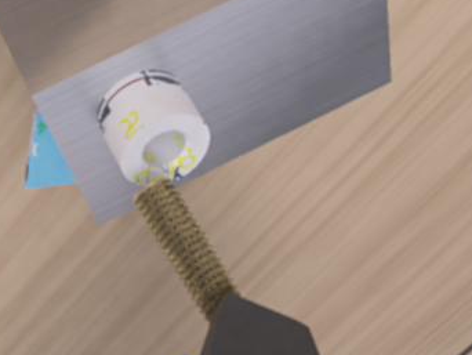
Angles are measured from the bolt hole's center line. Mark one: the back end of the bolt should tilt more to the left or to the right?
left
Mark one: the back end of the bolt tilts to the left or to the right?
right
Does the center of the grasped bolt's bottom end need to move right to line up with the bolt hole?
yes
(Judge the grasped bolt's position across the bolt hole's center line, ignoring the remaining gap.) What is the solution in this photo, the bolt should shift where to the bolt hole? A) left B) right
B
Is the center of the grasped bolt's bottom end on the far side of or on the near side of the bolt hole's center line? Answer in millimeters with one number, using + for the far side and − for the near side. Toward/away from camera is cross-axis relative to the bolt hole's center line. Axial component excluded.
-5
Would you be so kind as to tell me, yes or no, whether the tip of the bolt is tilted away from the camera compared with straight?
No
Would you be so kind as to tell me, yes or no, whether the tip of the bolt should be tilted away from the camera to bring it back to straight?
Yes
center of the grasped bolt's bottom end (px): (151, 189)
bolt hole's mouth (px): (165, 151)
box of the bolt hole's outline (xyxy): [144, 133, 187, 168]
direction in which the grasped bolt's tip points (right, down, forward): [-0.52, -0.84, 0.15]
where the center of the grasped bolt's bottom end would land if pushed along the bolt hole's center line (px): (129, 149)
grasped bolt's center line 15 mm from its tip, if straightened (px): (185, 251)
